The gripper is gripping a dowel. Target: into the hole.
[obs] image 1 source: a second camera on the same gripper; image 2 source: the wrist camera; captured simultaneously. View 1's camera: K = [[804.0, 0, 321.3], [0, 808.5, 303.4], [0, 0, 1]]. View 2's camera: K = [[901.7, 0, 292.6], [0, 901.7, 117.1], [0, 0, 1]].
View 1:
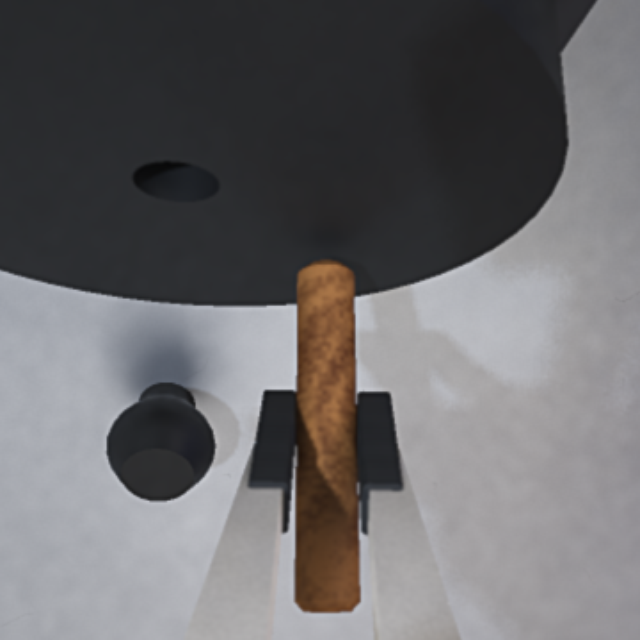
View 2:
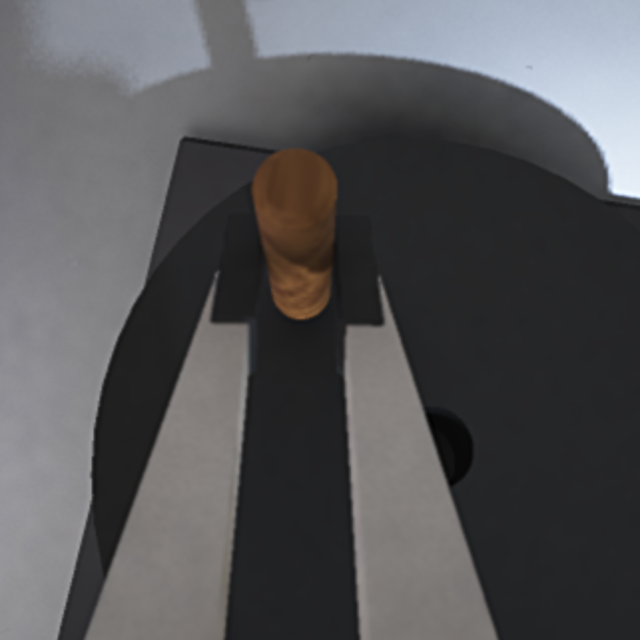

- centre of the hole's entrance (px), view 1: [176, 182]
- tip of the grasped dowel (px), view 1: [325, 268]
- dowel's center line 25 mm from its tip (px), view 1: [326, 390]
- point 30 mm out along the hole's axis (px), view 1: [161, 354]
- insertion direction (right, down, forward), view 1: [0.02, -0.94, 0.33]
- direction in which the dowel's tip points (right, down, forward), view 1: [0.00, -0.93, 0.38]
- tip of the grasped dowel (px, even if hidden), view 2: [301, 291]
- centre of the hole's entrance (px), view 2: [434, 447]
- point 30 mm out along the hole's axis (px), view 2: [461, 424]
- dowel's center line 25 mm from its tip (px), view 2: [299, 259]
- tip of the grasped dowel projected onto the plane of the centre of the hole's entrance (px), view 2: [300, 296]
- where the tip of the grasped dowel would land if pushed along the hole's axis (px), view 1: [326, 250]
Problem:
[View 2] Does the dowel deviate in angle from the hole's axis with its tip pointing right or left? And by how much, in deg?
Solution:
1.2° right
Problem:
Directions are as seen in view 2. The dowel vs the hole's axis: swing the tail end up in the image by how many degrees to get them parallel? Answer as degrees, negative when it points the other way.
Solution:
3.0
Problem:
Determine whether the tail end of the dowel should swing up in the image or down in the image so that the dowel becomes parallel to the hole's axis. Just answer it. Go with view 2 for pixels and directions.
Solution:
up
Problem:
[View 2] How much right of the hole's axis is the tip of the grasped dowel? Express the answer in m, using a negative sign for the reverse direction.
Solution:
-0.025
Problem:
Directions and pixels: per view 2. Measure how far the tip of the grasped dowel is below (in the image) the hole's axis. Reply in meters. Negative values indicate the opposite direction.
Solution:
-0.029
